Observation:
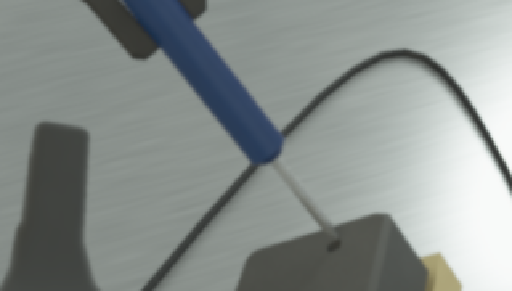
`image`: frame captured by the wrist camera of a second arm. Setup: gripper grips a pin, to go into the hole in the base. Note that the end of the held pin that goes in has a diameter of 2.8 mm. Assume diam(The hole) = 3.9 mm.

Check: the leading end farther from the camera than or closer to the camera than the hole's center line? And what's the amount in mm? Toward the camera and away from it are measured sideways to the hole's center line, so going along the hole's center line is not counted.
farther, 0.6 mm
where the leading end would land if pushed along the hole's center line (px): [338, 240]
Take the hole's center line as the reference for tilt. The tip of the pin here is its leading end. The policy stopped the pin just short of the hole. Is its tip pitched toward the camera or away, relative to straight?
Its tip is pitched toward the camera.
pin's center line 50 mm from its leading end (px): [205, 70]
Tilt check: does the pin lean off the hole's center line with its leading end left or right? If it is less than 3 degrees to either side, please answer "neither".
neither
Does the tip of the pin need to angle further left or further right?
Further left
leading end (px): [338, 240]
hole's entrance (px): [334, 245]
